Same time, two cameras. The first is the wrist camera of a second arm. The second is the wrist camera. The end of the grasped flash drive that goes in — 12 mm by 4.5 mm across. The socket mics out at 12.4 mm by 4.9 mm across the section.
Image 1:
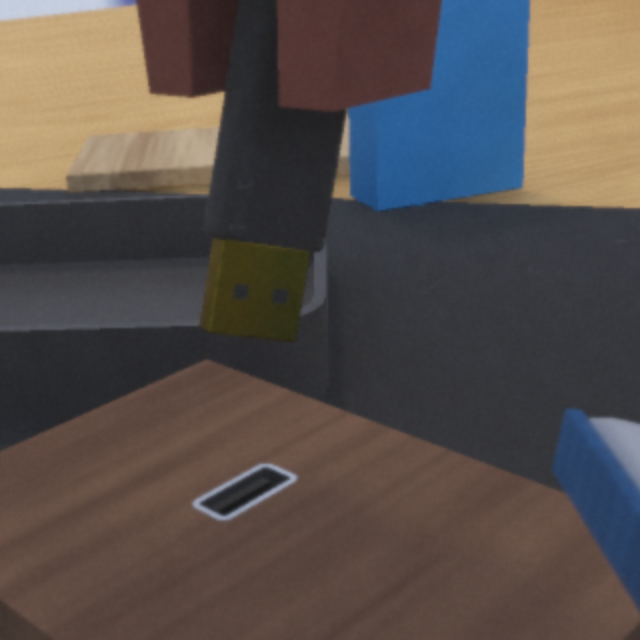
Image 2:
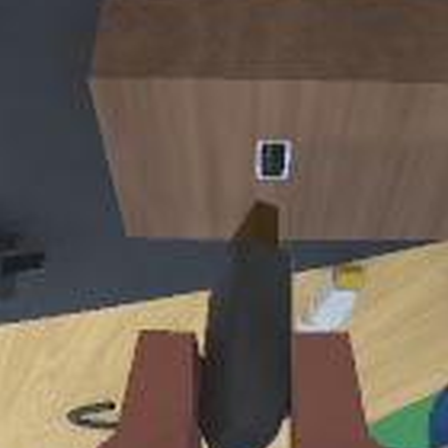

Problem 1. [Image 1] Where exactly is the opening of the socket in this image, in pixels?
(245,490)
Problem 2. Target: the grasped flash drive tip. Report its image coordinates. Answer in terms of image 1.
(247,335)
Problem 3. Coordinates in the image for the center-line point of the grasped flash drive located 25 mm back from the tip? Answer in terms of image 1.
(278,141)
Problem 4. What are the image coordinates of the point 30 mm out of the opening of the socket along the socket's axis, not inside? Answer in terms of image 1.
(230,272)
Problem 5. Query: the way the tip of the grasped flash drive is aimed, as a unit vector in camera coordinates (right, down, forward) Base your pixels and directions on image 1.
[-0.15, 0.98, 0.12]
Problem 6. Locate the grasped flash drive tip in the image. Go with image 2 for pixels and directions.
(253,224)
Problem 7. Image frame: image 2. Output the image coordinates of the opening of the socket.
(272,160)
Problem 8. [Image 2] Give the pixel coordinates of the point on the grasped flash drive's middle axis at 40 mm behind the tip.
(244,401)
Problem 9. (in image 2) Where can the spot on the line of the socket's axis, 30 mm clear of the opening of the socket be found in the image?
(274,293)
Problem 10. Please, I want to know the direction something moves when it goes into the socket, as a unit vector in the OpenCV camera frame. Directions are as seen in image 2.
[0.01, -0.81, 0.58]
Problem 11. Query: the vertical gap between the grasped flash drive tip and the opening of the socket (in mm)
19 mm
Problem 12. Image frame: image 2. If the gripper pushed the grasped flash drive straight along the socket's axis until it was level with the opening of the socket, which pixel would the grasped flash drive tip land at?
(253,142)
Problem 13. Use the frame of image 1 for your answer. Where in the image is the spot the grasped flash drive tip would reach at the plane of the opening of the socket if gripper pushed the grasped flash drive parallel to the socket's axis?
(255,462)
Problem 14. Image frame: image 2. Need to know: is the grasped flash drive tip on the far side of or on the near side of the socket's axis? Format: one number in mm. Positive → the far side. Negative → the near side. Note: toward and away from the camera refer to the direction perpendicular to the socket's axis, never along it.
-6
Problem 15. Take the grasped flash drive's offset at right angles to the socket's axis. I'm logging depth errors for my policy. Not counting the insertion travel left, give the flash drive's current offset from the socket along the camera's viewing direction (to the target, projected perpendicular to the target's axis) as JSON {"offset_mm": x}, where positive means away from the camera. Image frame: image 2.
{"offset_mm": -6}
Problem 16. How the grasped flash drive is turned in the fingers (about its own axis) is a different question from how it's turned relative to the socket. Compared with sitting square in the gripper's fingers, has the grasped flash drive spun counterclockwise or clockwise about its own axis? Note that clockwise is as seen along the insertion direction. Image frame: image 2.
clockwise
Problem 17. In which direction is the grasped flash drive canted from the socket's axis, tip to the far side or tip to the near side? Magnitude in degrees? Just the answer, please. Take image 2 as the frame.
far side, 19.8 deg
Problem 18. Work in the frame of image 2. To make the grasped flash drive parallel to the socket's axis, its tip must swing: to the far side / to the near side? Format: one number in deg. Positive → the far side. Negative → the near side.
-19.8
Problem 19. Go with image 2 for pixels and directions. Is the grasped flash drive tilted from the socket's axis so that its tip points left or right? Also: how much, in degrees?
right, 1.4 deg
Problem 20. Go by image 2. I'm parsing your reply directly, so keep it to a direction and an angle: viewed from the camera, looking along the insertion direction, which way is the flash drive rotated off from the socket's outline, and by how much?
clockwise 25.8°
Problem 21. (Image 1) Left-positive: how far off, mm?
-2 mm
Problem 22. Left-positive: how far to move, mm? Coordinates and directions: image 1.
2 mm
